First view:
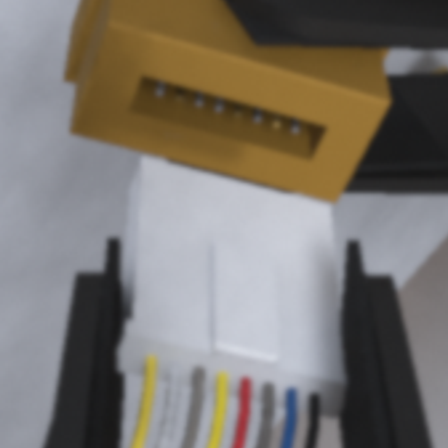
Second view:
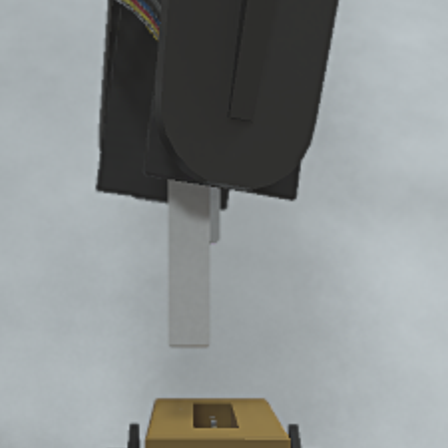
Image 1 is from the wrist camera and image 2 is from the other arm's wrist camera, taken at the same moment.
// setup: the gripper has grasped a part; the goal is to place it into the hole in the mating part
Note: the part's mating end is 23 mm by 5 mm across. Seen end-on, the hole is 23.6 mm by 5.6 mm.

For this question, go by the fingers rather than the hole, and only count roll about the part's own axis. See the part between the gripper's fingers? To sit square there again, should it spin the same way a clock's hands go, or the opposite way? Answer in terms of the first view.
It should spin the opposite way to a clock's hands, by 18.3°.
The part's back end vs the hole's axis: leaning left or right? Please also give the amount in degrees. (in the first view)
0.0°
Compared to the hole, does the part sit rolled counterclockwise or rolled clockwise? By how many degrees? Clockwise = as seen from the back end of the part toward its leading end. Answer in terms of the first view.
0.0°
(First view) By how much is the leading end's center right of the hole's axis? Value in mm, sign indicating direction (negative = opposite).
0.1
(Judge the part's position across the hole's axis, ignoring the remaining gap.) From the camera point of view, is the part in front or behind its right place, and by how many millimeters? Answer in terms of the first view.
Behind, 3.7 mm
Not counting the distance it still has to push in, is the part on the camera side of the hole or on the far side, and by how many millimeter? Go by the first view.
On the far side, 3.7 mm.
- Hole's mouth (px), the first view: (228, 118)
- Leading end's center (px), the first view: (230, 194)
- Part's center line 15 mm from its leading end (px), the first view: (232, 282)
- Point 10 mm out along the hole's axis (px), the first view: (229, 170)
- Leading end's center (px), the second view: (189, 341)
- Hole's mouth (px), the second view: (214, 414)
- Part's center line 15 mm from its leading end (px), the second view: (189, 228)
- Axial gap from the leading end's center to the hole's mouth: 10.1 mm
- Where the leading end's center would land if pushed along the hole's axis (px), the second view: (188, 415)
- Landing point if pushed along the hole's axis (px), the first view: (229, 142)
